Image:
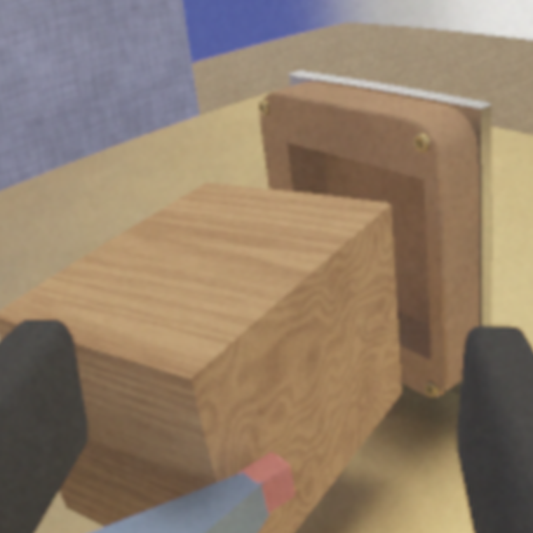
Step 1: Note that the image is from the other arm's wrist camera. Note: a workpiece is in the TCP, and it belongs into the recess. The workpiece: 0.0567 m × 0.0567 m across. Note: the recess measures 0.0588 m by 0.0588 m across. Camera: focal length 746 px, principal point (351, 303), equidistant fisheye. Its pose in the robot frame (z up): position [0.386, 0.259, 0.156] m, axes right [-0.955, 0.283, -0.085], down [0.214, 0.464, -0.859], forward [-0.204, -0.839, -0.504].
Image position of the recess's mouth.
(357, 248)
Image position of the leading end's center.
(303, 287)
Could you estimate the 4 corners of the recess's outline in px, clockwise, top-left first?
(286, 142), (424, 179), (431, 360), (307, 300)
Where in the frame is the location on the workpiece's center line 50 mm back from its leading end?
(192, 386)
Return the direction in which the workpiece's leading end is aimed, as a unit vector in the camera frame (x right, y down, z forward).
[0.47, -0.47, 0.75]
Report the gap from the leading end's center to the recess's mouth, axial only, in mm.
30 mm
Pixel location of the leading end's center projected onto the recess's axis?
(281, 285)
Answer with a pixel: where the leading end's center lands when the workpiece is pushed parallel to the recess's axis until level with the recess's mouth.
(379, 248)
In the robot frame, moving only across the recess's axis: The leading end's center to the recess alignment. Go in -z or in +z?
-z
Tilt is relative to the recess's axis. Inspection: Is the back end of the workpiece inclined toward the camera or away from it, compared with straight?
The back end is inclined 16° toward the camera.
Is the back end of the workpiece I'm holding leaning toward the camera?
Yes.
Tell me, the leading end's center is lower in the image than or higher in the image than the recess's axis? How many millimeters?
lower, 3 mm
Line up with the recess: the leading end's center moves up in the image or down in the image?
up
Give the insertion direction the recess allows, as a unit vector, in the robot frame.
[-0.89, -0.45, 0.00]
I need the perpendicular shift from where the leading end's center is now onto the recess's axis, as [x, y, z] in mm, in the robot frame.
[4.6, -9.1, -3.0]
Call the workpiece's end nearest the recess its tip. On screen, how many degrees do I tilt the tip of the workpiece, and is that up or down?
10°, down
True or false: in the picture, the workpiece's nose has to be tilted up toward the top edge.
False
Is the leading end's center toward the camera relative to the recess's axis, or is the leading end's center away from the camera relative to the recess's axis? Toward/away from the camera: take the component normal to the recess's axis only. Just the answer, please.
toward
